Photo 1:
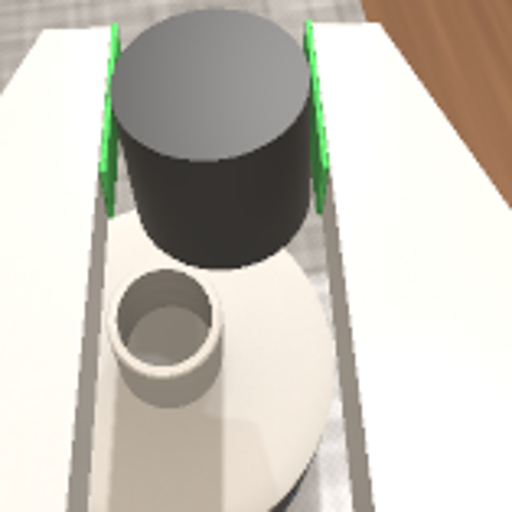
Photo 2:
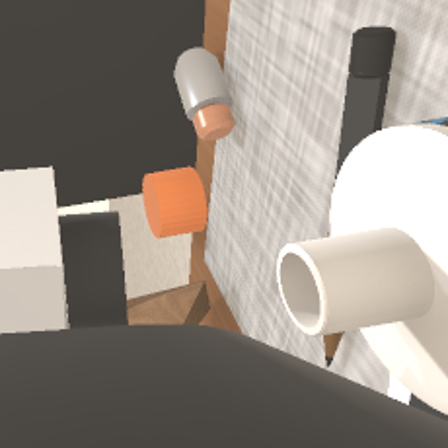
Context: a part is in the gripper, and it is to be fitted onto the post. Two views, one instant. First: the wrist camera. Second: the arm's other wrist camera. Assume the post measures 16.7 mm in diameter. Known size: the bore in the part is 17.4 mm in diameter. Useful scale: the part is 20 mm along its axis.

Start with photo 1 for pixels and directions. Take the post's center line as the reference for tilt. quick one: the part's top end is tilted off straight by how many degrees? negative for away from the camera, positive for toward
-11°
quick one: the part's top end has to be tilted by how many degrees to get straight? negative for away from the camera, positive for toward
+11°
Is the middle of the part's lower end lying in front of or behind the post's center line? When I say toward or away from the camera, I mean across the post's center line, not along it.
behind
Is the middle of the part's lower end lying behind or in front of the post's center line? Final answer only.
behind
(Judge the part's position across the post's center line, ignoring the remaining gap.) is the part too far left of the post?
no
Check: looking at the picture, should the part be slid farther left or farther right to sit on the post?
Farther left
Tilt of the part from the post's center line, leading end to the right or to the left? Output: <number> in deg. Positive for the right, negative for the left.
3
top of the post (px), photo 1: (164, 316)
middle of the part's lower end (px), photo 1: (223, 192)
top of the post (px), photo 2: (298, 289)
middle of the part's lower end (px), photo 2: (123, 269)
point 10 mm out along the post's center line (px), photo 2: (244, 299)
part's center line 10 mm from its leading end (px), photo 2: (66, 273)
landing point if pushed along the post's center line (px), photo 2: (297, 239)
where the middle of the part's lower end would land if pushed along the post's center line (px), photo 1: (223, 280)
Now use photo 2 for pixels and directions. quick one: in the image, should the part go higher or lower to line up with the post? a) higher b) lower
b
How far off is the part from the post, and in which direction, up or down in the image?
9 mm up
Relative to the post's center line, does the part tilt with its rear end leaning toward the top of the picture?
yes
